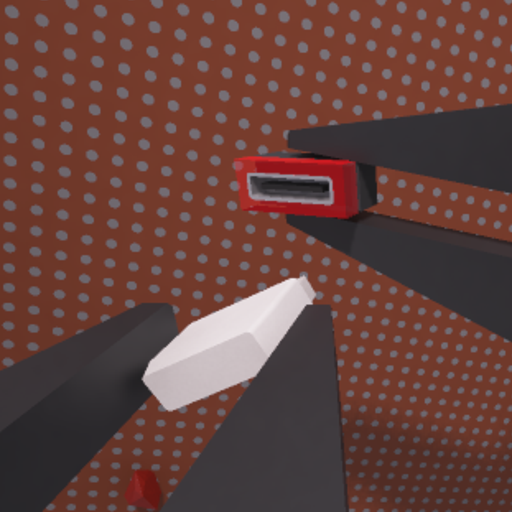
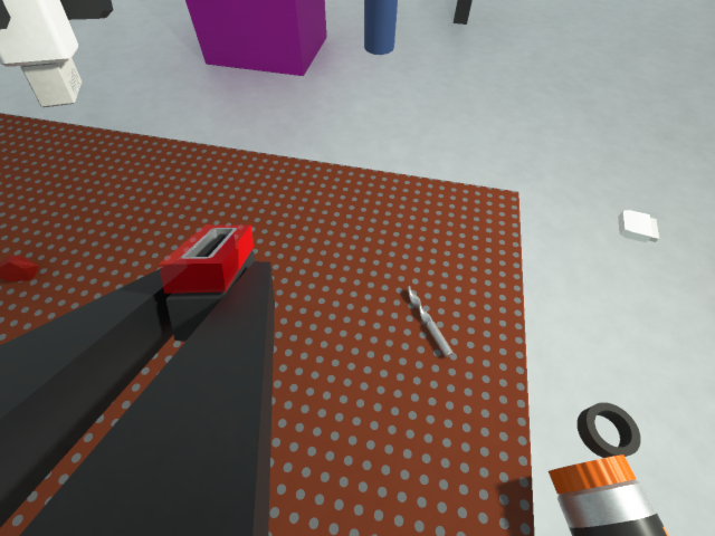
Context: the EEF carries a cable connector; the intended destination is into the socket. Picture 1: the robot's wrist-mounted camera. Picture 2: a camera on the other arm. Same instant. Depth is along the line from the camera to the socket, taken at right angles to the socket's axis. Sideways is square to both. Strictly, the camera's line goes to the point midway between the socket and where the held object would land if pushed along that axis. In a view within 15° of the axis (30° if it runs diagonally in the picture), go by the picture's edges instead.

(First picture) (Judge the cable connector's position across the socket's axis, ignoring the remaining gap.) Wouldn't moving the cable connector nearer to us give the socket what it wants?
No
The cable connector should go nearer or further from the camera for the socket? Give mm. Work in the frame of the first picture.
Further, 5.3 mm.
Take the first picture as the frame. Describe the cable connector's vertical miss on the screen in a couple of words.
Too far down
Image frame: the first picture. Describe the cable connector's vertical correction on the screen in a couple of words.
Move it up
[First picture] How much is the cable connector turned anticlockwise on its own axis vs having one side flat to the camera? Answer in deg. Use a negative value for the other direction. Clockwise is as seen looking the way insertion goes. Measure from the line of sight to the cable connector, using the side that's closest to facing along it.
-22
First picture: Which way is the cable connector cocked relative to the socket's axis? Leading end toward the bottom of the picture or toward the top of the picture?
up
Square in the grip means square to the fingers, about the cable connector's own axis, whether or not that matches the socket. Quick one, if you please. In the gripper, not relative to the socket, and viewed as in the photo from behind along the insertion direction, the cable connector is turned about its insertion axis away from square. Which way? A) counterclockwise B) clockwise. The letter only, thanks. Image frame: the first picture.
A
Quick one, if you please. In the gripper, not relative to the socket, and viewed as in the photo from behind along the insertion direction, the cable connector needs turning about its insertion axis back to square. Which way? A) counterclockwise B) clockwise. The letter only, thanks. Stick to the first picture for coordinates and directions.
B
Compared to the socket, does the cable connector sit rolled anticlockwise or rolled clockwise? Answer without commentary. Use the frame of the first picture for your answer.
anticlockwise
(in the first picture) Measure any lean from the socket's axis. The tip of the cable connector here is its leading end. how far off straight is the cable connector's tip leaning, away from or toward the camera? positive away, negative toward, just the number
+12°
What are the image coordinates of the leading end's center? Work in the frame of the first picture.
(264, 305)
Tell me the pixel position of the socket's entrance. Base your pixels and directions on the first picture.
(289, 188)
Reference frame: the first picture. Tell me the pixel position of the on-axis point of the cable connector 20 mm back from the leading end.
(230, 346)
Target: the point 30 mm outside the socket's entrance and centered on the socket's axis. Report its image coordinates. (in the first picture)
(221, 208)
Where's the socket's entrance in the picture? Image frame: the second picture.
(212, 241)
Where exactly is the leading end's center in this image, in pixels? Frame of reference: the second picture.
(64, 93)
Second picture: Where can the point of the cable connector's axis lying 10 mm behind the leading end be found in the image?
(38, 38)
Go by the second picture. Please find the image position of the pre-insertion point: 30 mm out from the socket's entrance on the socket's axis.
(195, 133)
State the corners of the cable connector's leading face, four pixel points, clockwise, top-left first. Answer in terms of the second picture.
(55, 85), (82, 82), (75, 103), (41, 108)
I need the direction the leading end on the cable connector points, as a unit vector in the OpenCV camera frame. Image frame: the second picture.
[0.03, 0.80, 0.60]
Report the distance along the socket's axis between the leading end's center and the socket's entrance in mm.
38.4 mm
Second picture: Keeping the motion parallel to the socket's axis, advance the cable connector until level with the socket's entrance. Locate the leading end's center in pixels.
(109, 261)
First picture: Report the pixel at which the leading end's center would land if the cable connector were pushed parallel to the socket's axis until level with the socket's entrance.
(340, 260)
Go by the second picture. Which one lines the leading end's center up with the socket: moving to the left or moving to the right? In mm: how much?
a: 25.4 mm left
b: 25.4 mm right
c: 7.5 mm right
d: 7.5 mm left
b
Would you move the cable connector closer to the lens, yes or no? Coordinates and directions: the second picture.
No
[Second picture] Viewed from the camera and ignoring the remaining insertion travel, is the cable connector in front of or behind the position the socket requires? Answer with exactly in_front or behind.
in_front
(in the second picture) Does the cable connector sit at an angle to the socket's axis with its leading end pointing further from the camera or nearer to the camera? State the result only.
further
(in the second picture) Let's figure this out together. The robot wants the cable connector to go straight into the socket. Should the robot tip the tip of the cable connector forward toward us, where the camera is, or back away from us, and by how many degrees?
Forward toward us, 12 degrees.
